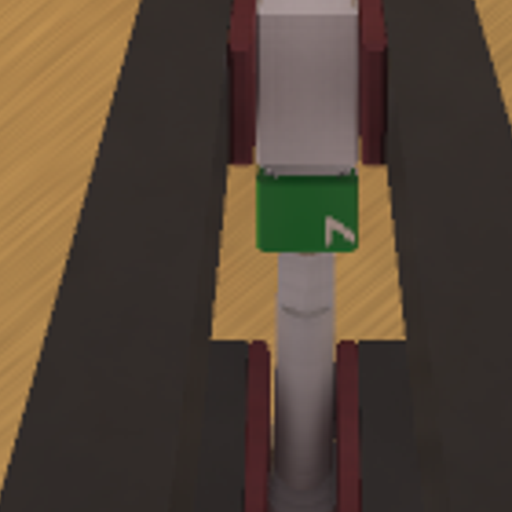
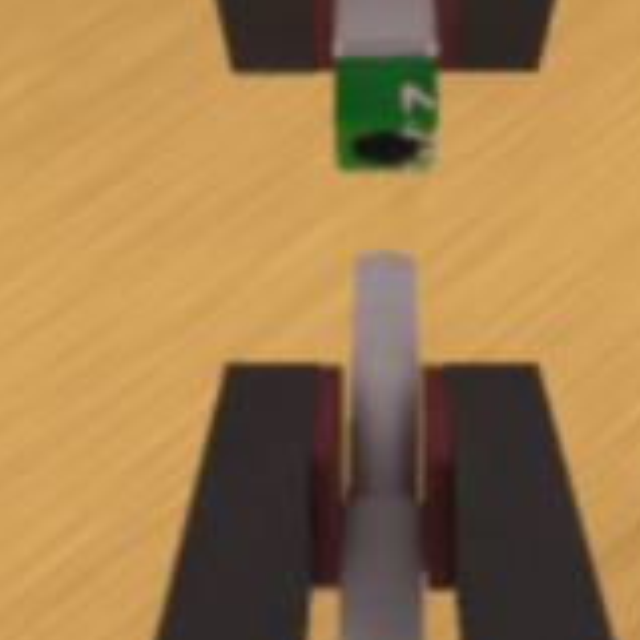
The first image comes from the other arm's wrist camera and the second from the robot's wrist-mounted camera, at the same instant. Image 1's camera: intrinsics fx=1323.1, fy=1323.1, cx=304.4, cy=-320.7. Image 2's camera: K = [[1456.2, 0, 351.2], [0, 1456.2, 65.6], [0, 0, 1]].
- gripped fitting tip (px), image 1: (306, 241)
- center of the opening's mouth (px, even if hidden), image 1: (307, 226)
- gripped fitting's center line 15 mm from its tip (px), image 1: (304, 381)
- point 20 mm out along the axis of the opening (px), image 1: (307, 428)
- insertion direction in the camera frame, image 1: [0.00, -1.00, -0.09]
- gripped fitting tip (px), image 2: (385, 261)
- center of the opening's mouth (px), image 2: (385, 148)
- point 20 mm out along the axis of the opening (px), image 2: (387, 364)
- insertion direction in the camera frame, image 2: [0.01, -0.86, 0.51]
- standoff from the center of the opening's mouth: 6.7 mm
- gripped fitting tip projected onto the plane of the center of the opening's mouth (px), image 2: (385, 195)
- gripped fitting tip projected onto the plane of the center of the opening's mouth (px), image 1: (306, 178)

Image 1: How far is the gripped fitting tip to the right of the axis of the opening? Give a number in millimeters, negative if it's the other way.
-0.1

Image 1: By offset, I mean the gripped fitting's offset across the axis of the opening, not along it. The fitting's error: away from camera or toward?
Away from the camera.

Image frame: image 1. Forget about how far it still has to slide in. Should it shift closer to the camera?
Yes
